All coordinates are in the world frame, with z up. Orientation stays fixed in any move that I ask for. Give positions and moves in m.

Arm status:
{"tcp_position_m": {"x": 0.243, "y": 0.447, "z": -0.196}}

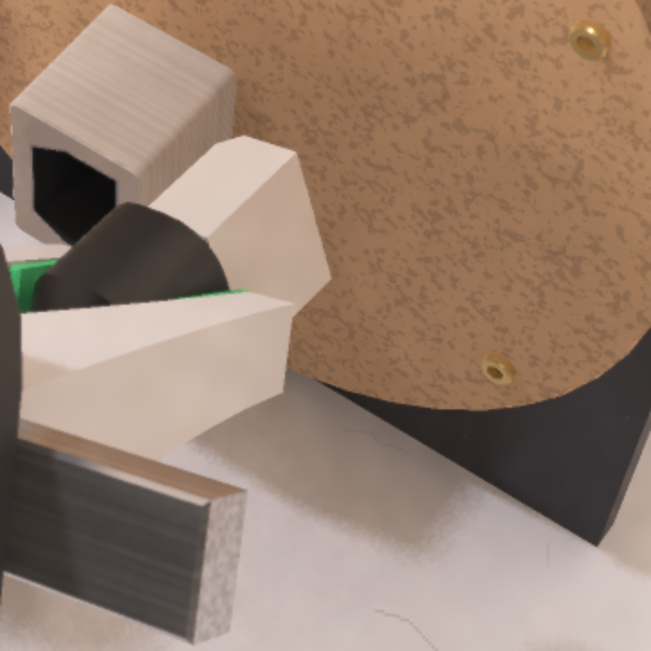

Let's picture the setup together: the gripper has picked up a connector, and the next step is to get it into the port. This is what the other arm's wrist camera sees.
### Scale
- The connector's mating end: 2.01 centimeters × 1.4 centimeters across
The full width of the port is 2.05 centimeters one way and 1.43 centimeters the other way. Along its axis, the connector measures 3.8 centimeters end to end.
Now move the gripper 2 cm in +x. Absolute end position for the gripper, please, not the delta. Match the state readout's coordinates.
{"x": 0.263, "y": 0.447, "z": -0.196}
